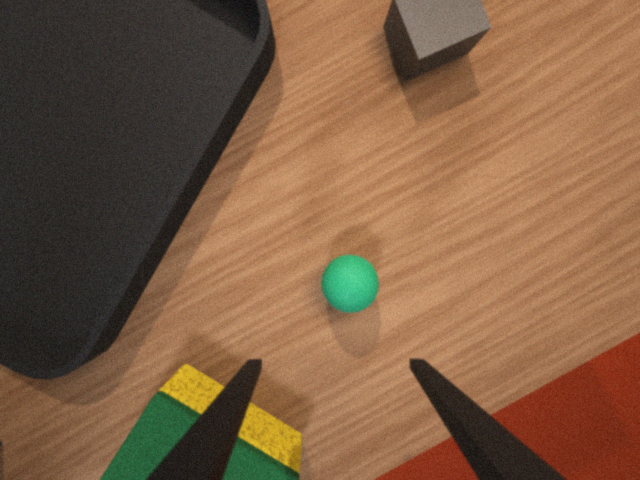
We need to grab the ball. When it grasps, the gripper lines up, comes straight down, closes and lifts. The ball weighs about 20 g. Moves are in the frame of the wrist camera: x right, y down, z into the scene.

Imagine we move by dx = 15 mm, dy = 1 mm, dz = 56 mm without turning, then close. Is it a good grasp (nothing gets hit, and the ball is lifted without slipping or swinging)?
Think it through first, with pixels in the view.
Open fingertips: (302, 325) and (402, 325)
Their height above the table: 22 mm
Way in: clear.
Between the pads: nothing. They close 7 mm to the side of it.
Answer: No.
